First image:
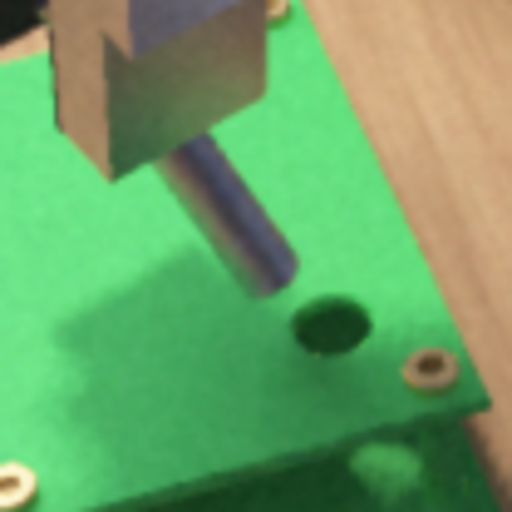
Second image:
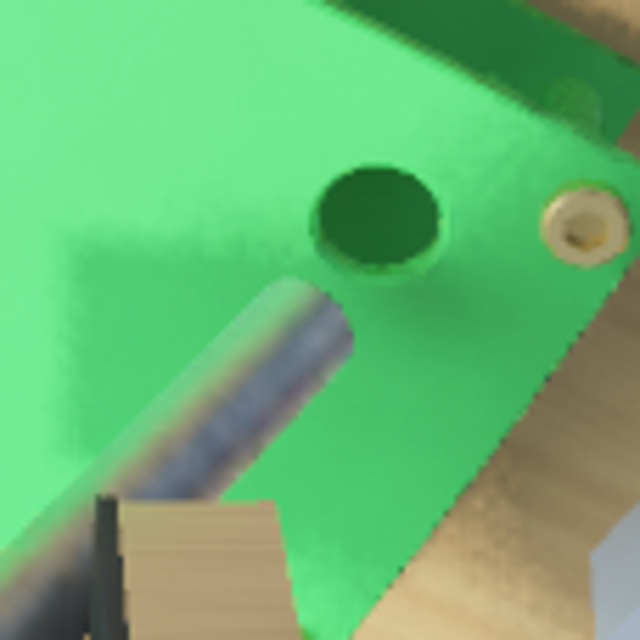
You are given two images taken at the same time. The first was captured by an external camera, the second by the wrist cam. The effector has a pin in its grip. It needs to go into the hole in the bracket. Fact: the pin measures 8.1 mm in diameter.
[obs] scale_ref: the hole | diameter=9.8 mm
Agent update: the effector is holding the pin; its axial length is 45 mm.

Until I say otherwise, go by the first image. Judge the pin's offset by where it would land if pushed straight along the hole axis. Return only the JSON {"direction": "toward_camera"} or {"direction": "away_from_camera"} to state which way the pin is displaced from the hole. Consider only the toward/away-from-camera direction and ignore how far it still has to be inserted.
{"direction": "away_from_camera"}
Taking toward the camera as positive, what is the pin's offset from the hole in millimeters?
-1 mm
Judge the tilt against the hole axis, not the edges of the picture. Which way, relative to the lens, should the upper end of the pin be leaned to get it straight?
Toward the lens
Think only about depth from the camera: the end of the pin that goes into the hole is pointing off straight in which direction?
Toward the camera
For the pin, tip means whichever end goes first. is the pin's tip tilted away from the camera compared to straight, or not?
no
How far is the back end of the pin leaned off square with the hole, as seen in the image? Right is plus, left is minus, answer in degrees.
-25°
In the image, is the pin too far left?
Yes
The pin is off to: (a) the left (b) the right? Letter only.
a
